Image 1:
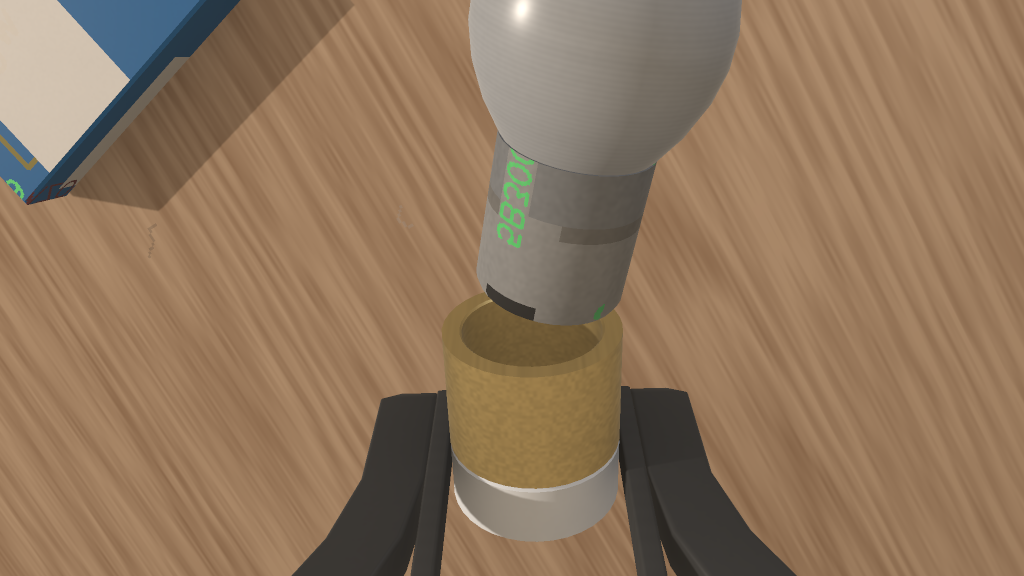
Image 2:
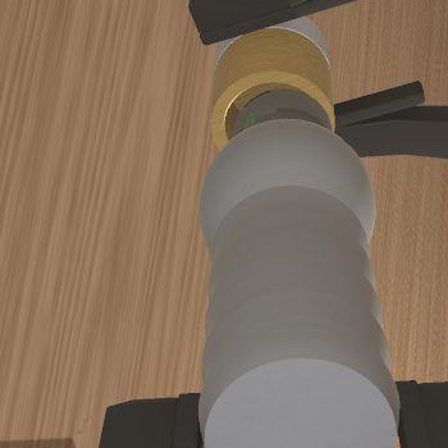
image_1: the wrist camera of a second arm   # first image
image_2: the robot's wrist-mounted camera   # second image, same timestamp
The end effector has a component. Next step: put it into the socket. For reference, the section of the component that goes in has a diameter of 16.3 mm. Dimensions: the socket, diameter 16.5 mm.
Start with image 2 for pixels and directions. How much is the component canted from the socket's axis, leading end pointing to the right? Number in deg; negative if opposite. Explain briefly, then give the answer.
Leading end at (282, 134)
50 mm back along its center line: (291, 280)
If it were straight, that would be at (287, 343)
The difference has a component of 4.6 px to the right
At about 7.91 px/mm, that's 4.6 / 7.91 = 0.6 mm
Its tail end leans asin(0.6 / 50) = 1° that way, so its leading end points to the left
=> -1
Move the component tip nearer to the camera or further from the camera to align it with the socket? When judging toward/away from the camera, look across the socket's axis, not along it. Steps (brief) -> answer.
Image 2: leading end at (282, 134), socket at (273, 125)
Image 1: leading end at (548, 284), socket at (531, 326)
Let g be the gap along the axis, d the offset away from image 2's camera, and s the offset to the right in image 2
s ≈ 1.6 mm
In image 2 it looks 1.4 mm out along the axis: 0.53 g + 0.85 d - 0.01 s = 1.4
In image 1 it looks 4.6 mm out along the axis: 0.86 g + 0.15 d - 0.49 s = 4.6
Solving: g = 6.7 mm, d = -2.5 mm
=> Further
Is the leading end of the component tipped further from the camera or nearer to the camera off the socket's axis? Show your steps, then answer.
If it were straight, the component would be seen about 32° from end-on
It's seen about 21° from end-on
Its tail end leans 32 - 21 = 11° nearer to the camera, so its leading end points further from the camera
=> Further
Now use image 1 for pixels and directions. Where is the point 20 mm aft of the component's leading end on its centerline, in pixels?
(583, 114)
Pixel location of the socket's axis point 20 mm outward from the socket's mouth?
(527, 163)
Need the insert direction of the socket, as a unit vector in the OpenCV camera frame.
[0.03, 0.88, 0.47]
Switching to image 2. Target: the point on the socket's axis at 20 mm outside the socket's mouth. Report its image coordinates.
(273, 194)
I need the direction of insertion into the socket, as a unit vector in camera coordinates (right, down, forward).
[-0.01, -0.63, 0.78]
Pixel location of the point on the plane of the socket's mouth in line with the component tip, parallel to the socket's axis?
(282, 113)
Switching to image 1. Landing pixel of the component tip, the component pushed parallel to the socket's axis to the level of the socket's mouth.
(549, 336)
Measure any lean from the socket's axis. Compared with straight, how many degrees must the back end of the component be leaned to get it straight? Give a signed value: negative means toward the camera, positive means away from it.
+4°
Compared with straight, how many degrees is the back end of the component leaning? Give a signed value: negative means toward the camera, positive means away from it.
-4°
